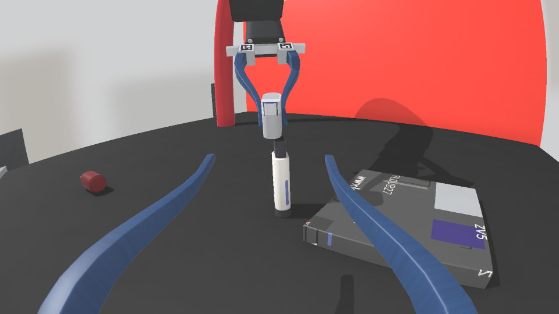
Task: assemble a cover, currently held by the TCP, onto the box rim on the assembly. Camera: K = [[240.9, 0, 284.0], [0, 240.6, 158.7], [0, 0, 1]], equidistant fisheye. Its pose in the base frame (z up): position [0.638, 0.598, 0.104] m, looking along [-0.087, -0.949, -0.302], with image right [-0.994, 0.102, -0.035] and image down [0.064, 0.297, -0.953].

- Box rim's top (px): [279, 138]
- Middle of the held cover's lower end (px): [273, 131]
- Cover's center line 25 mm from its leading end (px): [271, 101]
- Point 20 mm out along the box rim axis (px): [278, 112]
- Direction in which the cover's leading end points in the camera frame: [0.02, 0.84, 0.54]
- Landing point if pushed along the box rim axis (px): [273, 137]
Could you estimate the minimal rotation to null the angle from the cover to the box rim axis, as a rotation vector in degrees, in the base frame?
[15, -1, 0]
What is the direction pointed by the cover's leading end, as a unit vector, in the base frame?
[-0.02, -0.25, -0.97]
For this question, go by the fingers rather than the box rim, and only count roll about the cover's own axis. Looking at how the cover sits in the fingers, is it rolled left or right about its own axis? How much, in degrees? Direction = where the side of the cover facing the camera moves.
Left, 7°
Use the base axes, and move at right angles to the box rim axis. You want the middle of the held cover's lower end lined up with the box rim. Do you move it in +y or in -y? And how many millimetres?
Unclear from this view: probably between 0.0 mm and 14.0 mm +y. A closer look or another angle would help.
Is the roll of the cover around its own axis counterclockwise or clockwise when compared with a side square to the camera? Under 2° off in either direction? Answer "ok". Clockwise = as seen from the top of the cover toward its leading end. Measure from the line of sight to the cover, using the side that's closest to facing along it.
Clockwise
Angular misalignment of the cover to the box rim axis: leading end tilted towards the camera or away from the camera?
Away
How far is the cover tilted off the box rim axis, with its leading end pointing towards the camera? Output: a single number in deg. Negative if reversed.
-15
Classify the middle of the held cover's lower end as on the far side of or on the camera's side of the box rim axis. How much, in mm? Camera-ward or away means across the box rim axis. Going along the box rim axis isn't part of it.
Hard to tell from this view: somewhere between 0.0 mm and 15.0 mm to the far side. I'd look again from closer, or from another side.
